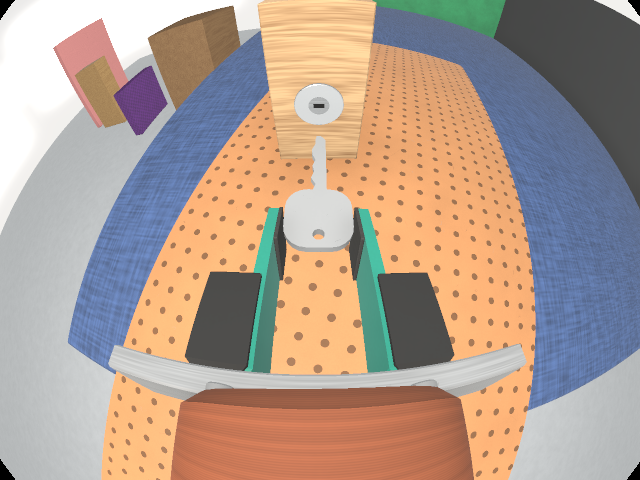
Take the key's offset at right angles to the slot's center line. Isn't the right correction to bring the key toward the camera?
No
